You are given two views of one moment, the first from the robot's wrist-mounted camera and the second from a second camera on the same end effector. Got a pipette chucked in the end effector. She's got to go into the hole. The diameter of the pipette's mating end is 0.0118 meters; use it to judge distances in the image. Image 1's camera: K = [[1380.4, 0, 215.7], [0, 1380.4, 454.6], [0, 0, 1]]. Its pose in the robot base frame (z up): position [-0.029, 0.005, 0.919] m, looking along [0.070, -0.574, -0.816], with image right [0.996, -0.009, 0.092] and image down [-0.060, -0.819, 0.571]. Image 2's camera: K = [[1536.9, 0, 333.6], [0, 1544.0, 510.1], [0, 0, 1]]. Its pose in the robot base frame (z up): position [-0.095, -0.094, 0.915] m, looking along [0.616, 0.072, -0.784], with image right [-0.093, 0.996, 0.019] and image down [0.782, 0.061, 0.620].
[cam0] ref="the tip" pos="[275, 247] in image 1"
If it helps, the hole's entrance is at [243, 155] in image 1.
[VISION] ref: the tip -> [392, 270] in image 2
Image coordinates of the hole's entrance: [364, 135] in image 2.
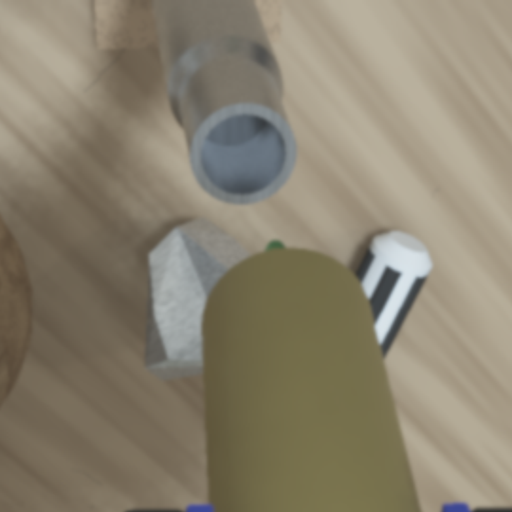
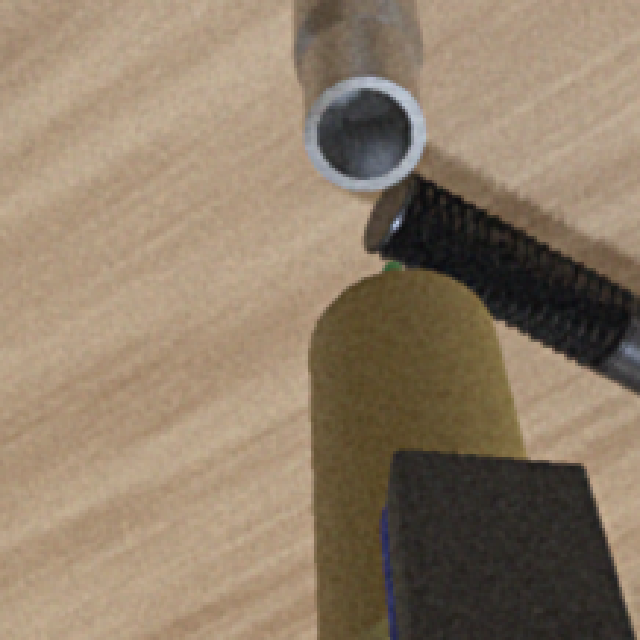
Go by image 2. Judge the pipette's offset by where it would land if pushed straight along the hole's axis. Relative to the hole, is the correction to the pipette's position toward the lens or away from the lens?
Toward the lens

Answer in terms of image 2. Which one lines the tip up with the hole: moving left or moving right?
left

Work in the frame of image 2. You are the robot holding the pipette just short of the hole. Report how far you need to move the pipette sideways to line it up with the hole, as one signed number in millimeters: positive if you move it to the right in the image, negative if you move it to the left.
-2 mm

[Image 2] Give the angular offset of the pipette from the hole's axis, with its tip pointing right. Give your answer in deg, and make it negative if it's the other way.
-1

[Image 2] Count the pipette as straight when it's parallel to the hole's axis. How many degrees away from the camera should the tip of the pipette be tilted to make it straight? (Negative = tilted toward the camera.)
-3°

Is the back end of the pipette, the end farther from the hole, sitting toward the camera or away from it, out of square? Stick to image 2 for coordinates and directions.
Toward the camera

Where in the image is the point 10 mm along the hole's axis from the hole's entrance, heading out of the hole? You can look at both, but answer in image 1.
[250, 182]

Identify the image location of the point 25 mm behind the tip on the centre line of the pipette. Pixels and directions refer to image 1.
[289, 344]

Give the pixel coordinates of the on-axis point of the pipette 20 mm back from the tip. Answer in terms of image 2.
[403, 354]

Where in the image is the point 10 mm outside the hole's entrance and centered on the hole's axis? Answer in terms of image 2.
[367, 168]

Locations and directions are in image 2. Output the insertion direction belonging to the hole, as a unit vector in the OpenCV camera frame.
[-0.02, -0.62, 0.78]

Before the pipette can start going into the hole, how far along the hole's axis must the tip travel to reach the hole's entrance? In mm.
36 mm

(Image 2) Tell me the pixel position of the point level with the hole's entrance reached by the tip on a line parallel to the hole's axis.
[379, 138]

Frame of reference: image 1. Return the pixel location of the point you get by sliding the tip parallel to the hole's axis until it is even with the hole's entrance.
[245, 142]

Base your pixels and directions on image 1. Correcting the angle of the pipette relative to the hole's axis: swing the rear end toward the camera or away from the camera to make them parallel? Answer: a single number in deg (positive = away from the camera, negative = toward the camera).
1

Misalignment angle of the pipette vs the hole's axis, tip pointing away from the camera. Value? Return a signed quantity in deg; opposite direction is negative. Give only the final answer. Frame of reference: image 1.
1

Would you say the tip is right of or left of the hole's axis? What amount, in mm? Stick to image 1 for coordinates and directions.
1 mm right

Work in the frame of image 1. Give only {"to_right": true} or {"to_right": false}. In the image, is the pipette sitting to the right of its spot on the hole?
{"to_right": true}
